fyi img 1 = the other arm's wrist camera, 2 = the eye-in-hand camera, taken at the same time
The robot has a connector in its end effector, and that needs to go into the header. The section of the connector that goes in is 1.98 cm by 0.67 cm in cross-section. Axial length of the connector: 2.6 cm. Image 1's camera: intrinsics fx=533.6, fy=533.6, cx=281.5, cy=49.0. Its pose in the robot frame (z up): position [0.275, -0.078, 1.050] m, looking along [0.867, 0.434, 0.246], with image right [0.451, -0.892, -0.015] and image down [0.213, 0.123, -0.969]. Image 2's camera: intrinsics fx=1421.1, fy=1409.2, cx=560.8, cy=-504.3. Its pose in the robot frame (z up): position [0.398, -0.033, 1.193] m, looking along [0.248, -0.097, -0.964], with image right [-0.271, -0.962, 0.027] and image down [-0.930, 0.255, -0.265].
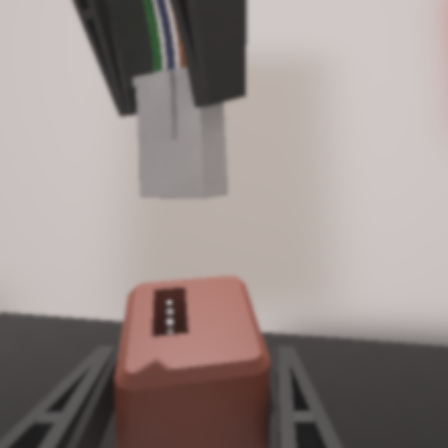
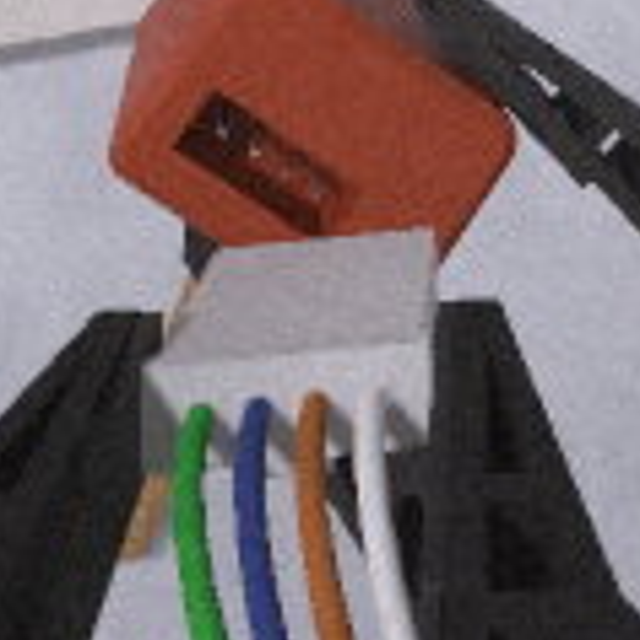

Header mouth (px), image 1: [170, 309]
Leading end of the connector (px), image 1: [182, 196]
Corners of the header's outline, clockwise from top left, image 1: [153, 289], [185, 286], [189, 333], [151, 337]
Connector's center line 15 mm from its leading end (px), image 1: [179, 123]
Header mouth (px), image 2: [269, 169]
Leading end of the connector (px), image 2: [328, 276]
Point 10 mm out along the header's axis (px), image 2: [272, 206]
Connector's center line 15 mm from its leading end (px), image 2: [306, 345]
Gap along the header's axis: 25.6 mm
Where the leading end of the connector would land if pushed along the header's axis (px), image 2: [313, 169]
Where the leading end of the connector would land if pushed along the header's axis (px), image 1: [181, 318]
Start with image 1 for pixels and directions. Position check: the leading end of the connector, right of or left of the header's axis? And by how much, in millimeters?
2.5 mm right
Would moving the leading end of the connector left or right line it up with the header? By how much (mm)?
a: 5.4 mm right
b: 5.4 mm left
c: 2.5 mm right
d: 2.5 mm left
d
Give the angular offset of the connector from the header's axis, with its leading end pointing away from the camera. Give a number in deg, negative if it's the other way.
-11
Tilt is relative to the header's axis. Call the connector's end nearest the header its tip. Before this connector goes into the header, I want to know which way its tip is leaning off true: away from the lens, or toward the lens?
Toward the lens
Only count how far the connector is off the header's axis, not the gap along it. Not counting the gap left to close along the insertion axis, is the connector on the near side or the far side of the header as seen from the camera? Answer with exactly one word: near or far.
near
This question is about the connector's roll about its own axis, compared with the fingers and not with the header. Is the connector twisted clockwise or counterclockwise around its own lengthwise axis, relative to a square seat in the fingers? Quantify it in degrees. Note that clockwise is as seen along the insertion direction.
4° counterclockwise
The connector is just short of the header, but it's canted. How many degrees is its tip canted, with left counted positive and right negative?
-2°
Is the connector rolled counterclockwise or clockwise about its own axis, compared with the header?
Counterclockwise
